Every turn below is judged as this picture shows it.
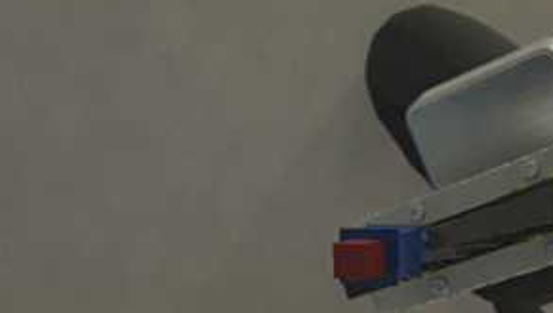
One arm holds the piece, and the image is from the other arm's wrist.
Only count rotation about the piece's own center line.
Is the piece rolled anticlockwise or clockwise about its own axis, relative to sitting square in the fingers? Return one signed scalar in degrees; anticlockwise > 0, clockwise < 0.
-20
